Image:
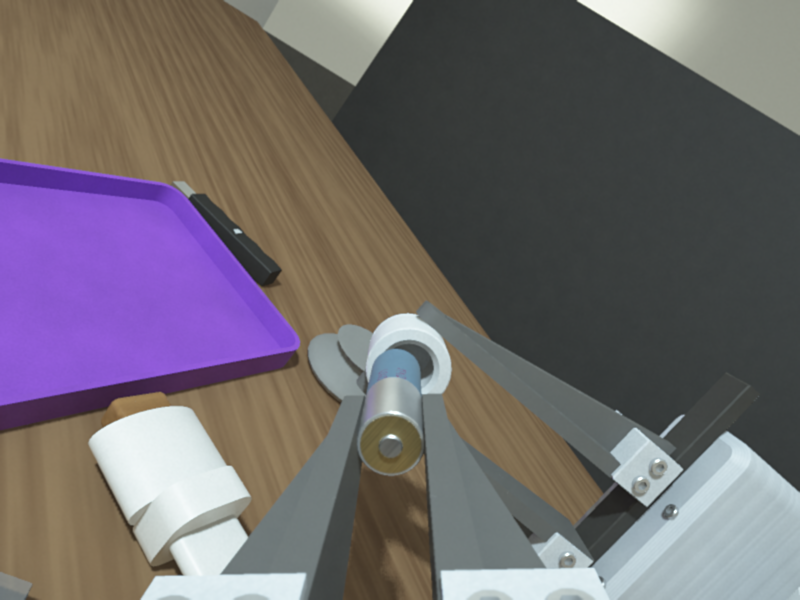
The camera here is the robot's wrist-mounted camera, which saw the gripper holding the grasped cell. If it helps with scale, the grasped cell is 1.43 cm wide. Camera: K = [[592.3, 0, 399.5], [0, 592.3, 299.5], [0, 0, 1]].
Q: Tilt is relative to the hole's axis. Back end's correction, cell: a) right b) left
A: a
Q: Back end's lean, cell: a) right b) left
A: b
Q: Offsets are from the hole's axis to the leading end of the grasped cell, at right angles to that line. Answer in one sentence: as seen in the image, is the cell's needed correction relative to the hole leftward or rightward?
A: Its needed correction is rightward.
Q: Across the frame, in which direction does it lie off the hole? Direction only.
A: left
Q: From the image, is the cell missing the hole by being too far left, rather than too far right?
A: Yes
